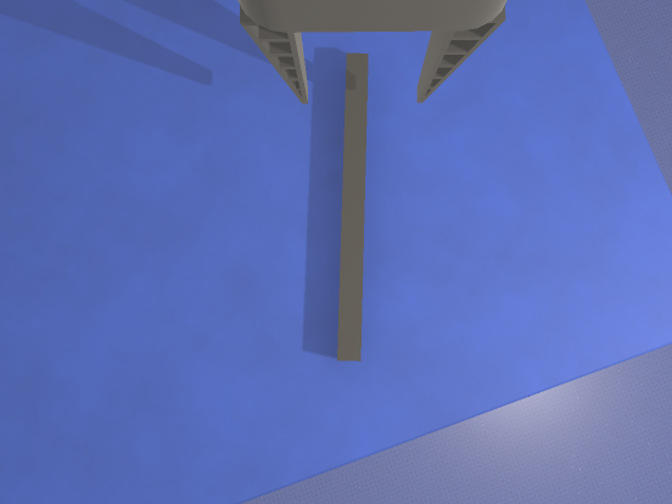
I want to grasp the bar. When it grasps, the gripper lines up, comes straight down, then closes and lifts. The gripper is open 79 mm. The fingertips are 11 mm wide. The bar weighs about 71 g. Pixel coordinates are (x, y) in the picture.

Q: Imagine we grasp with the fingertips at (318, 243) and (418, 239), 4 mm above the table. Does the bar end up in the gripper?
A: Yes.
